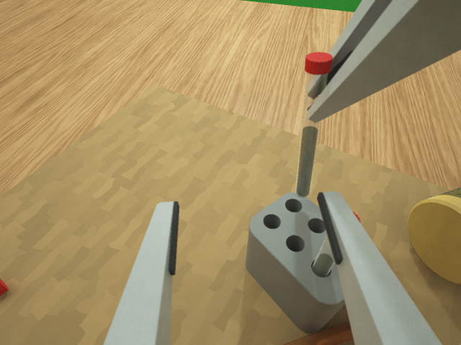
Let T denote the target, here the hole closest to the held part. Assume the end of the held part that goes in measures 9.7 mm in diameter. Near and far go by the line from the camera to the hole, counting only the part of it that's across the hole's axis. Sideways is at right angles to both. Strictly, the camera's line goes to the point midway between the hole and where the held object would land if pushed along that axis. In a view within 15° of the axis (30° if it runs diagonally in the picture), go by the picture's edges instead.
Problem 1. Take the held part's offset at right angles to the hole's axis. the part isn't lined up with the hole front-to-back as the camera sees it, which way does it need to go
forward, toward the camera

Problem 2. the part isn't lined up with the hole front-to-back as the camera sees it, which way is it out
back, away from the camera

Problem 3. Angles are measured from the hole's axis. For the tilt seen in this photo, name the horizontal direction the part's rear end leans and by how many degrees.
Left, 7°

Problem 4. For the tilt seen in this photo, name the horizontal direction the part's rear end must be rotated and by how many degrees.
Right, 7°

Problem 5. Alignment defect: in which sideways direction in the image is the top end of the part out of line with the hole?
Left

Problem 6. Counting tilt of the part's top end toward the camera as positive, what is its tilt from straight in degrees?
-4°

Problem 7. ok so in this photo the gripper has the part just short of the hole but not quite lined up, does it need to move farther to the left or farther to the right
farther to the left
